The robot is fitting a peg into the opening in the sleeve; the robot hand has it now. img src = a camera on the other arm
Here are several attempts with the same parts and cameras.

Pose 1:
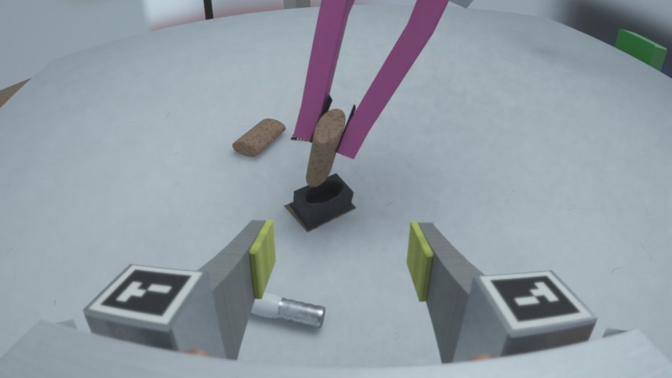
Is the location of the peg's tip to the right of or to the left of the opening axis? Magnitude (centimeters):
0.46 cm left
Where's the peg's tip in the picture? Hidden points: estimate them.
(319, 170)
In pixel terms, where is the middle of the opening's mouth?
(324, 191)
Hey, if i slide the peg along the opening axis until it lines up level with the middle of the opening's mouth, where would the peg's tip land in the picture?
(317, 183)

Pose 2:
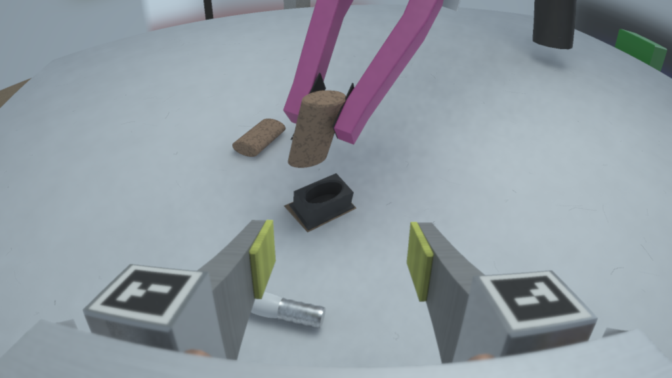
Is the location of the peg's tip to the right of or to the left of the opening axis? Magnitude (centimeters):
1.21 cm left
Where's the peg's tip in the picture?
(307, 159)
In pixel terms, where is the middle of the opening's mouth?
(324, 191)
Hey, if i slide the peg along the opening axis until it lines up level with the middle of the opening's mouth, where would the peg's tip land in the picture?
(305, 183)

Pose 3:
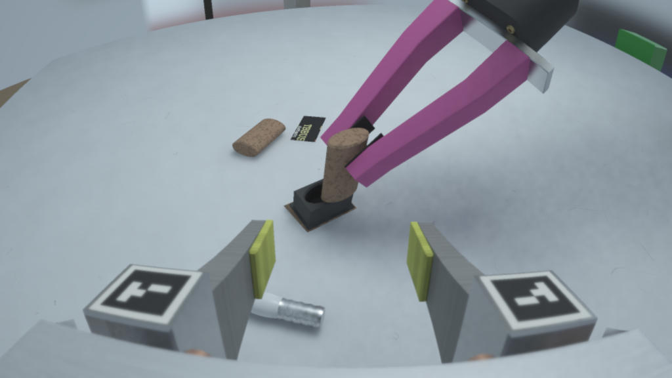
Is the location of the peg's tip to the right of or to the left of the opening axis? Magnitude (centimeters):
0.96 cm right
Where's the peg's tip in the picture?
(339, 192)
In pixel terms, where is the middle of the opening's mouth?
(324, 191)
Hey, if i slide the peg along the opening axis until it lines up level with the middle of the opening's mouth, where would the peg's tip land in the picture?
(339, 192)

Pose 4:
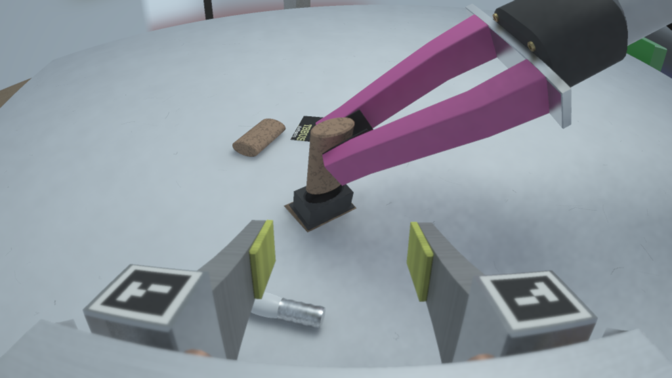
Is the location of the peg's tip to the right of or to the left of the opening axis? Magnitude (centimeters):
0.01 cm right
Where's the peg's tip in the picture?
(325, 184)
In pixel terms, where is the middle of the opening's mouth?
(324, 191)
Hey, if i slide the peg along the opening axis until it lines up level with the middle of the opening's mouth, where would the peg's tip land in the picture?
(324, 191)
